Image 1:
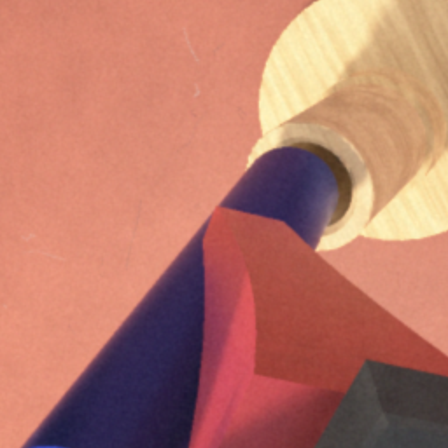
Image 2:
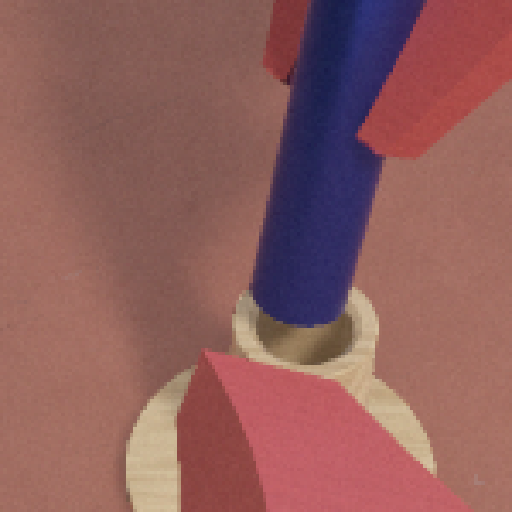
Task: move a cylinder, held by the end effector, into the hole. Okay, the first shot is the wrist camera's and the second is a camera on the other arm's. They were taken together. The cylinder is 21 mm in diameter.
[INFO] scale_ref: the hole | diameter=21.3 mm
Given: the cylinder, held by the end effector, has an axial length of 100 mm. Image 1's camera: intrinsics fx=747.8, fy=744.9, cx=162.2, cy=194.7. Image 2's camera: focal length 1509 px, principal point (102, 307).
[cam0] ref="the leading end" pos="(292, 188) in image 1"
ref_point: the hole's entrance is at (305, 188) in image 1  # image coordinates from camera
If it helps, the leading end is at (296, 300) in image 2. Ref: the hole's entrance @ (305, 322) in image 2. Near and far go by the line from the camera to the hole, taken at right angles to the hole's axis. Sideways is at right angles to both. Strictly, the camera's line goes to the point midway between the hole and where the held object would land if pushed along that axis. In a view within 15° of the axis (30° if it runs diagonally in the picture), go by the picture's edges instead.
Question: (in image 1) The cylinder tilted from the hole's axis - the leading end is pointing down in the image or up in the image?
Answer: up
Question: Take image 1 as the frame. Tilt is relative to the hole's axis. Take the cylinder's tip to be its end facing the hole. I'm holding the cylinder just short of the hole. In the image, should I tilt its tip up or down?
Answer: Down
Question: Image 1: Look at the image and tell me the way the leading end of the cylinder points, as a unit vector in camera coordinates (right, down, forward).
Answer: [0.39, -0.39, 0.83]
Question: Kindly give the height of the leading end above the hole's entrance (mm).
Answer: 6.4
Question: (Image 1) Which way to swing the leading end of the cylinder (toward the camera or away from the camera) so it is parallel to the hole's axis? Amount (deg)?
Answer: 6° toward
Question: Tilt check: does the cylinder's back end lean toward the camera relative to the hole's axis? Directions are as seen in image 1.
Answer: yes
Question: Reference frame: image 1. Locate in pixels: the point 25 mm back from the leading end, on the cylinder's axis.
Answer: (261, 237)
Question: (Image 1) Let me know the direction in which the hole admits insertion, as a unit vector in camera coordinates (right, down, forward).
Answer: [0.56, -0.33, 0.76]
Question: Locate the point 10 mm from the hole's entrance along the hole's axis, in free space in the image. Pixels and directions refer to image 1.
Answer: (287, 202)
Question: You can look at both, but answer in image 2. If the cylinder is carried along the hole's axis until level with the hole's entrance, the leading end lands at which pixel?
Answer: (295, 319)
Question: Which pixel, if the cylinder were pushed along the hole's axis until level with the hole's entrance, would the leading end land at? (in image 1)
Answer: (304, 179)
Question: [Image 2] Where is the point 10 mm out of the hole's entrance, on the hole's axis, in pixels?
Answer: (307, 291)
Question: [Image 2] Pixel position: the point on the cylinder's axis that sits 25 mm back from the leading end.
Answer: (318, 206)
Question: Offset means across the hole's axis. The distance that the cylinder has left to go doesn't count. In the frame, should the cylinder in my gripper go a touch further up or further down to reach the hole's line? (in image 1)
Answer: down
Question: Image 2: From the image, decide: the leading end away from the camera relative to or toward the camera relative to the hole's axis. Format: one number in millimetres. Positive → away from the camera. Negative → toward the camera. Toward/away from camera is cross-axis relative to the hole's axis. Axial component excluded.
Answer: 0.5
